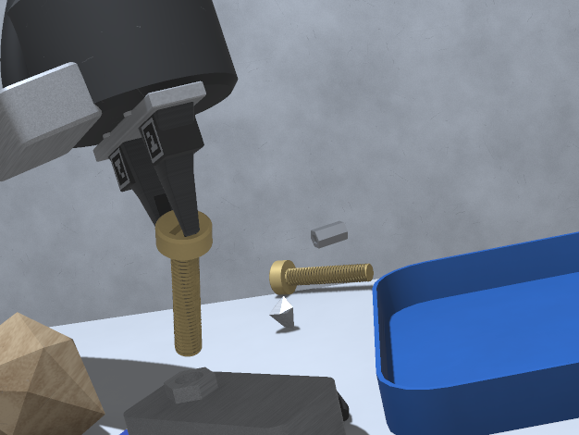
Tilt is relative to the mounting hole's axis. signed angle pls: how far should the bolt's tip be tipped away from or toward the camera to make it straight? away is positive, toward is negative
-26.2°
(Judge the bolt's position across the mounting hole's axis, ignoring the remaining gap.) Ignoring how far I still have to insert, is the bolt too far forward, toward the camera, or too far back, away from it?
It's too far forward.
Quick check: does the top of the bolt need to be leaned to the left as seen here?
Yes.
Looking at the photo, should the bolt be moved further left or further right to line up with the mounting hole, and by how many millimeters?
Further left, 3 mm
